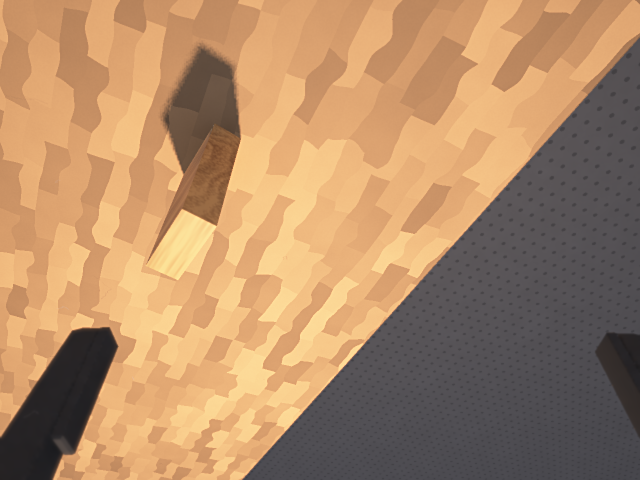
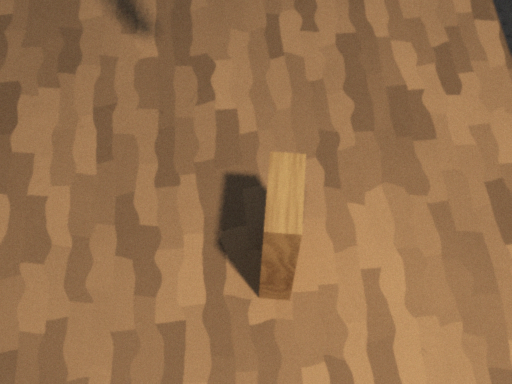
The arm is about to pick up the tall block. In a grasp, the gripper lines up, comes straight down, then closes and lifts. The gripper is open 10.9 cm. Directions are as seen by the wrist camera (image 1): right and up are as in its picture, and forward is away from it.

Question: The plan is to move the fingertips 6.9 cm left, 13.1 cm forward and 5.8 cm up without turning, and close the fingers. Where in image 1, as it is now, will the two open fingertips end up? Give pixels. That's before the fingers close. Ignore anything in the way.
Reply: (90, 168) and (307, 170)

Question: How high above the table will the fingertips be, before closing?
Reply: 3.1 cm

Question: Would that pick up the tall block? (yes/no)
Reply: yes

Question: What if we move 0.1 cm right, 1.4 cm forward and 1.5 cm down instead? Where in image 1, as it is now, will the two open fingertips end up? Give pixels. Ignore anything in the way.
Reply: (141, 383) and (570, 387)

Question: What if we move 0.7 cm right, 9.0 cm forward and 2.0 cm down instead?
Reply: (226, 339) and (489, 342)

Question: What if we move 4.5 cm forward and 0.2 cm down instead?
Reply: (176, 314) and (515, 318)

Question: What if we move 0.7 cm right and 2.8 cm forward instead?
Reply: (181, 316) and (565, 320)

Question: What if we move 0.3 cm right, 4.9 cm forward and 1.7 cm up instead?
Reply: (187, 255) and (521, 258)
